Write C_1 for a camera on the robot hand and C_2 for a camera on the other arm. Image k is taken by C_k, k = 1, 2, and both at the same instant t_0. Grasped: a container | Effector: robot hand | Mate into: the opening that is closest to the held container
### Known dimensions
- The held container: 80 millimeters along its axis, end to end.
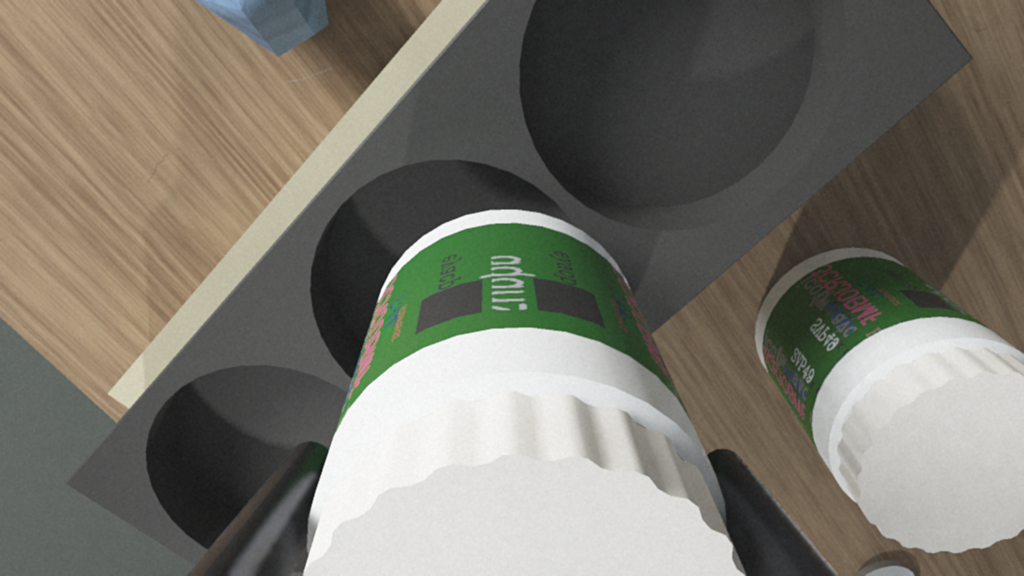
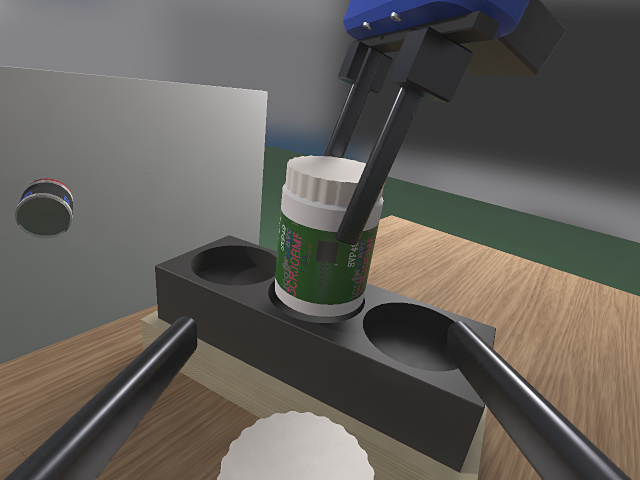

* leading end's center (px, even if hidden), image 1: (506, 330)
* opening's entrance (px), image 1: (453, 300)
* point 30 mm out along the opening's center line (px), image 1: (440, 365)
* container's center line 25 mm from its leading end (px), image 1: (509, 391)
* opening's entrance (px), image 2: (316, 294)
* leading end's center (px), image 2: (319, 291)
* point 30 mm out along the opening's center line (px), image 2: (322, 253)
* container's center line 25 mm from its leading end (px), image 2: (324, 256)
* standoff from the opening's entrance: 9.2 mm
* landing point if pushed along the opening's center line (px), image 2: (317, 304)
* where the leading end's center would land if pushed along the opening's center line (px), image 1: (506, 312)
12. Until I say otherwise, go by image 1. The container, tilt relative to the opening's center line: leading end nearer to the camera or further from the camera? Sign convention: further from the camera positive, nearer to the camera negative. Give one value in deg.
0
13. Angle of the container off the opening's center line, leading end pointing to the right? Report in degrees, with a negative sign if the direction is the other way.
-2
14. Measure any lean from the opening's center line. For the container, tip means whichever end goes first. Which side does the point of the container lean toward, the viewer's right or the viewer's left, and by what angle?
The viewer's left, 2°
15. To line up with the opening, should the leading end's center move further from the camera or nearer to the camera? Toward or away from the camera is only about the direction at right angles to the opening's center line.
nearer
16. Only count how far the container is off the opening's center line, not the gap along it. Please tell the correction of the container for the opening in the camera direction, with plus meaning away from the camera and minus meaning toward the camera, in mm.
-1.4 mm
